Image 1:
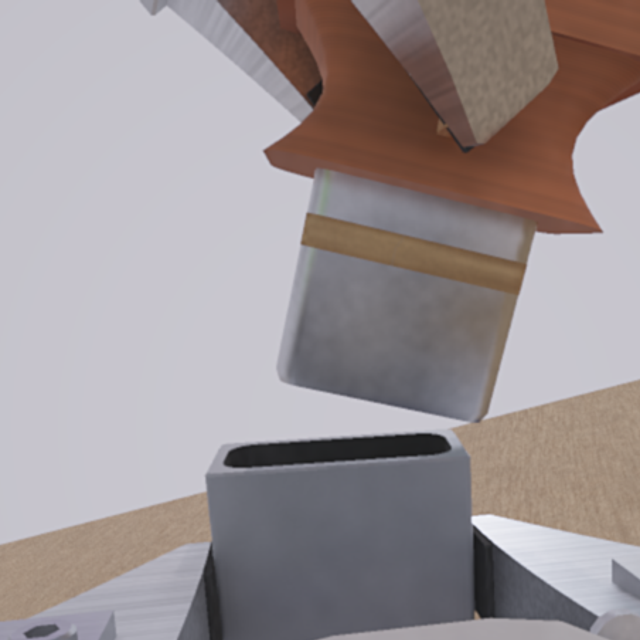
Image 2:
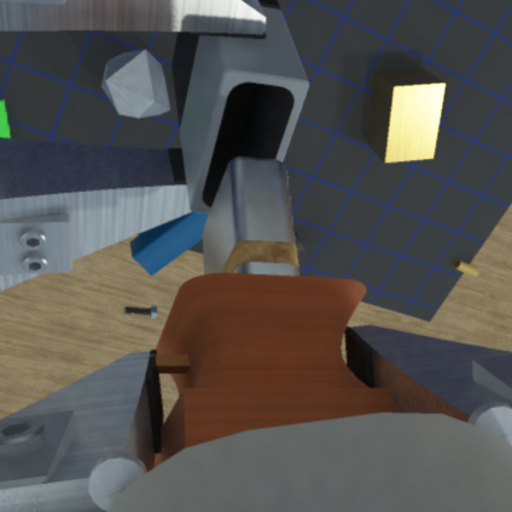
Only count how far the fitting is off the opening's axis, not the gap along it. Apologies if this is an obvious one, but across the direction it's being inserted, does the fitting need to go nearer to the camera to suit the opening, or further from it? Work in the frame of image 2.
nearer
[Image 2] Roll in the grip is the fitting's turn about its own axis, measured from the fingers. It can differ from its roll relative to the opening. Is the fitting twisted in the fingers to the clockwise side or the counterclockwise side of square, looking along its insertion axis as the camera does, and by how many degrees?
the clockwise side, 13 degrees
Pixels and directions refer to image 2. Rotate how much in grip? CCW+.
+13°
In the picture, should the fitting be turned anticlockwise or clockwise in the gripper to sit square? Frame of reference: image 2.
anticlockwise
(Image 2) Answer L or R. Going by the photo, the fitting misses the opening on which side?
L
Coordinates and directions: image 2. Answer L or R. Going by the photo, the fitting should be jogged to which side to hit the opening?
R
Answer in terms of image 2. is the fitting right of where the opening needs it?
no
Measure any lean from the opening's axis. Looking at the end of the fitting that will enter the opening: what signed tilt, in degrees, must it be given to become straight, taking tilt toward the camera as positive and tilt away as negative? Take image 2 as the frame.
-15°
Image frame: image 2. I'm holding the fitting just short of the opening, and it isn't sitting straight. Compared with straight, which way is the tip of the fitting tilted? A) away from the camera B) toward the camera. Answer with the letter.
B
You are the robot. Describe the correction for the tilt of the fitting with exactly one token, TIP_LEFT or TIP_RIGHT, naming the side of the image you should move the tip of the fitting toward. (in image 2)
TIP_LEFT
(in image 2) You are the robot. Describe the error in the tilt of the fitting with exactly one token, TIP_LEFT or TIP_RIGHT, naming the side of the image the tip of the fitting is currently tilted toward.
TIP_RIGHT
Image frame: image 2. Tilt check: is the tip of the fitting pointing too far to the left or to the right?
right
